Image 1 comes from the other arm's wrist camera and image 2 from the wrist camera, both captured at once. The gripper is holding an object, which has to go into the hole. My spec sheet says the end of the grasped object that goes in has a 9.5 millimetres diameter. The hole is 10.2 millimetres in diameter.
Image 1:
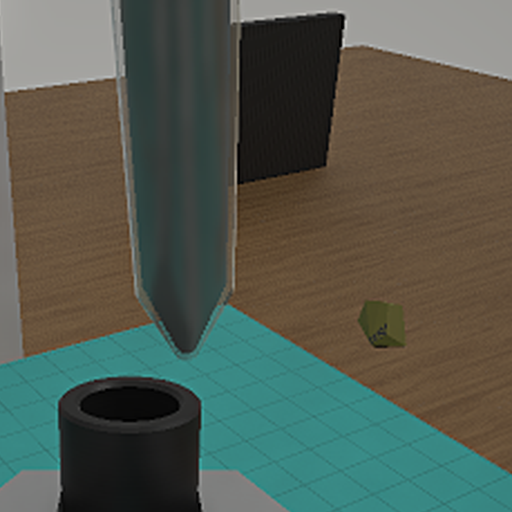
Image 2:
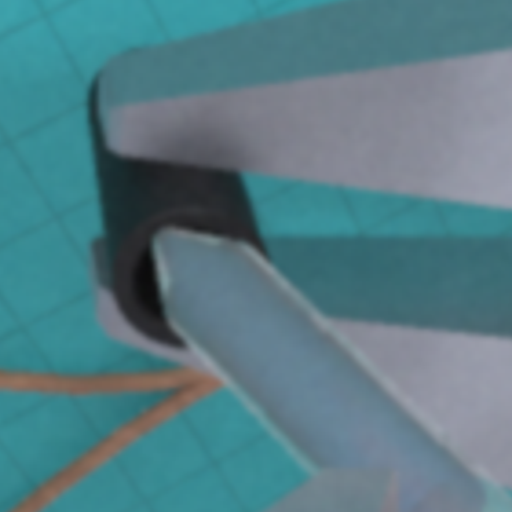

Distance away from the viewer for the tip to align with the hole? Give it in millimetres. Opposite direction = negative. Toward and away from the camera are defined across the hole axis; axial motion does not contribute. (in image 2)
7
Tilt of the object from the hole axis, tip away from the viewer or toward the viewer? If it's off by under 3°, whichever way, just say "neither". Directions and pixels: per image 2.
toward
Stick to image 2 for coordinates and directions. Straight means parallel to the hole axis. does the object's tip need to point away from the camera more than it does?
yes
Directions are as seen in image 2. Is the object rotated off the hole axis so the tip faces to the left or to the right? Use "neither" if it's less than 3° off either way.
left
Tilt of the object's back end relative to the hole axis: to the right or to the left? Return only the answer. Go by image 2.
right
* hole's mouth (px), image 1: x=129, y=400
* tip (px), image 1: x=186, y=352
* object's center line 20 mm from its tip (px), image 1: x=180, y=178
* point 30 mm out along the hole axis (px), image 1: x=129, y=73
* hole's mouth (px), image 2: x=193, y=282
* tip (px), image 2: x=165, y=240
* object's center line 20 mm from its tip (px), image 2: x=287, y=363
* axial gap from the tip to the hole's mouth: 4 mm
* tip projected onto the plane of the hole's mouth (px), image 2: x=161, y=221
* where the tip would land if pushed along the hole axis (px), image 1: x=185, y=388
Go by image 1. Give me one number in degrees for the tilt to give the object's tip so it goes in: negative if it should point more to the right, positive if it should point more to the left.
+3°
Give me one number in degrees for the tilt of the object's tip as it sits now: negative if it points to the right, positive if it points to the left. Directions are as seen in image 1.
-3°
